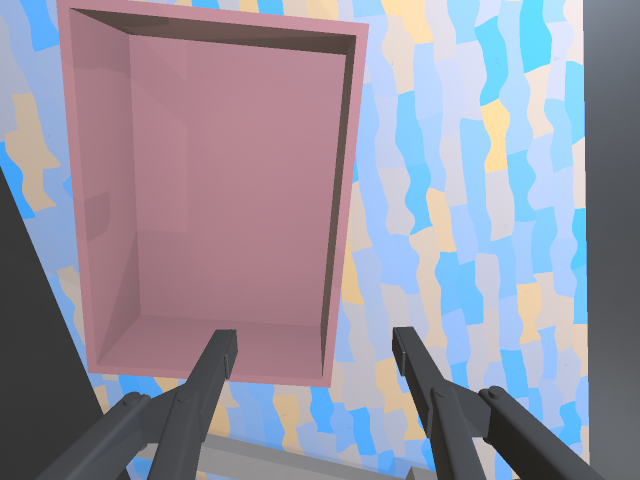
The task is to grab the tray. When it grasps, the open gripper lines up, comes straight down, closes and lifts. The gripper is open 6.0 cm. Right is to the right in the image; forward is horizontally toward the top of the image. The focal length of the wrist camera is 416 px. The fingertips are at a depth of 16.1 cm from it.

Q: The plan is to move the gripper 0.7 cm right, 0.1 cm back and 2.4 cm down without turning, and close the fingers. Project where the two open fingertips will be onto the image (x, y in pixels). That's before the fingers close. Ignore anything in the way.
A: [263, 313] and [398, 312]

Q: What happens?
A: It's held firmly, and lifts cleanly.
